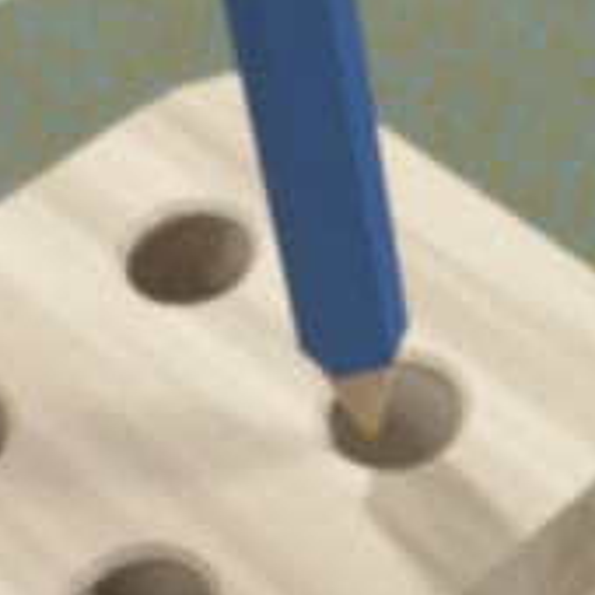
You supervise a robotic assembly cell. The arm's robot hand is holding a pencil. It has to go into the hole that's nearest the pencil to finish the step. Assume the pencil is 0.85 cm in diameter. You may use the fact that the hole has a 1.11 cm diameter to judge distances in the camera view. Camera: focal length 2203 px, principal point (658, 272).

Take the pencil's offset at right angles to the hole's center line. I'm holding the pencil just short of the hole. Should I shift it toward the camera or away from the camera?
I should shift it away from the camera.
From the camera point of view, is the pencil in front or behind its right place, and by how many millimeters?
In front, 3.0 mm
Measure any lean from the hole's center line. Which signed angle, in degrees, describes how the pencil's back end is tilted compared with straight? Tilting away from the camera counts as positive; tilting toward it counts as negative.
+2°
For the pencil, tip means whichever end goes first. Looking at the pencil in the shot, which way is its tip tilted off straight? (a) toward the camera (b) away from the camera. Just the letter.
a
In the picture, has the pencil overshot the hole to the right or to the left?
It has overshot to the left.
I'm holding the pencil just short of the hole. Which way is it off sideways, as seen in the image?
Left.
